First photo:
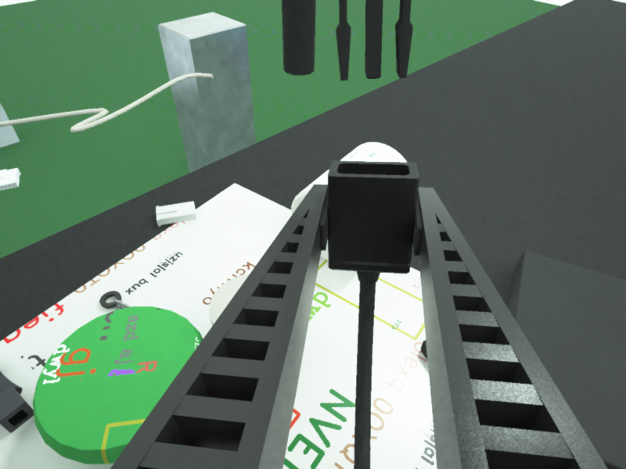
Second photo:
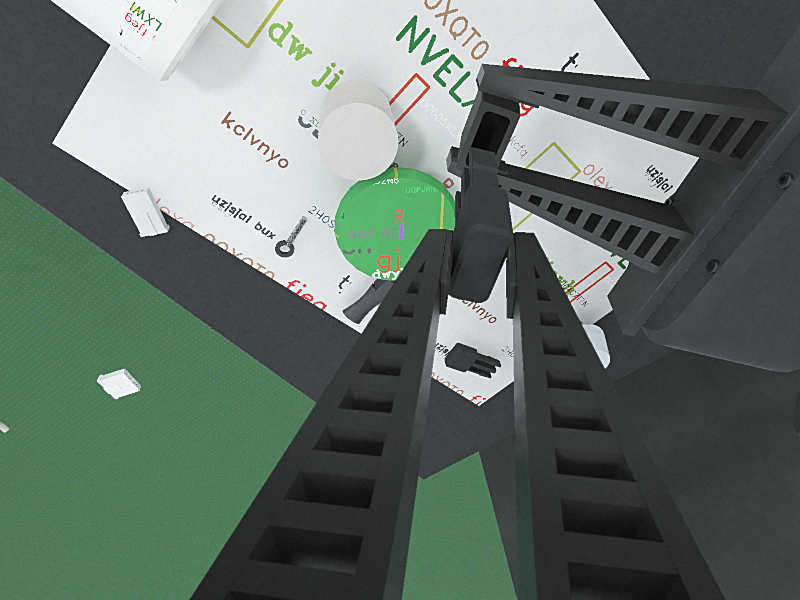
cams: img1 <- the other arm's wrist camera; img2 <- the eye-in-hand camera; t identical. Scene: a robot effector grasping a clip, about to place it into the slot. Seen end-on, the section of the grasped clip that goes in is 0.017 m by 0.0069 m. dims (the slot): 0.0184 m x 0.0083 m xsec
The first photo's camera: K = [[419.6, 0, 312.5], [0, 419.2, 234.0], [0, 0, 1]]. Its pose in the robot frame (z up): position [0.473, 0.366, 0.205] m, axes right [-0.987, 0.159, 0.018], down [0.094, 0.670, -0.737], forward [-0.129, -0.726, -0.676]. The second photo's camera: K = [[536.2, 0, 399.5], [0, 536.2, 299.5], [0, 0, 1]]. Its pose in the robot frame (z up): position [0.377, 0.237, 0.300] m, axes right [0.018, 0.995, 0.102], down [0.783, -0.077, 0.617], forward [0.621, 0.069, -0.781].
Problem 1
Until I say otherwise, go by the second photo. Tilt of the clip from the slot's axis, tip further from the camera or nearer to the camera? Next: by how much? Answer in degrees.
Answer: nearer, 3 degrees
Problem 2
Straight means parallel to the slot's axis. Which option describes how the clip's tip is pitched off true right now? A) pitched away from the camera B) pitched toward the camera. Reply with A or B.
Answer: B
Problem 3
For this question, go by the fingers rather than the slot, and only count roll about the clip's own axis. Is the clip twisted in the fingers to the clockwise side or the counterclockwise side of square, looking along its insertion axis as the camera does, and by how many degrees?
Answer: the clockwise side, 15 degrees
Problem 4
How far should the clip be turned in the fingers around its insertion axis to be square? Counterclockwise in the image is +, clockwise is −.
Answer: 15°
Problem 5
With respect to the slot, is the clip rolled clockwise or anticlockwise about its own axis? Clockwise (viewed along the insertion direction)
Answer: anticlockwise
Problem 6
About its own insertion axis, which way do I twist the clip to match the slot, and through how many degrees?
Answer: Clockwise, through 4 degrees.
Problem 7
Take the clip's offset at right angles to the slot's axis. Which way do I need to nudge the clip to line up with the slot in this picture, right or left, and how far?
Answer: Right, 2.7 mm
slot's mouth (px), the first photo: [373, 169]
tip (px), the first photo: [372, 76]
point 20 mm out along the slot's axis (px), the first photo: [376, 88]
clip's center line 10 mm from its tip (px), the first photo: [373, 30]
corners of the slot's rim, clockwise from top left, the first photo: [339, 163], [408, 164], [410, 175], [336, 173]
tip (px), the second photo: [474, 174]
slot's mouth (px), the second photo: [486, 142]
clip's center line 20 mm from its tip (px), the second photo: [476, 213]
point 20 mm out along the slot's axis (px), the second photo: [484, 170]
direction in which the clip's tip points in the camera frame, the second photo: [0.08, -0.66, 0.75]
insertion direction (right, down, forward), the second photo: [0.15, -0.62, 0.77]
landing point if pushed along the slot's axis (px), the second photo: [477, 143]
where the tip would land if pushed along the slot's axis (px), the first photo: [369, 165]
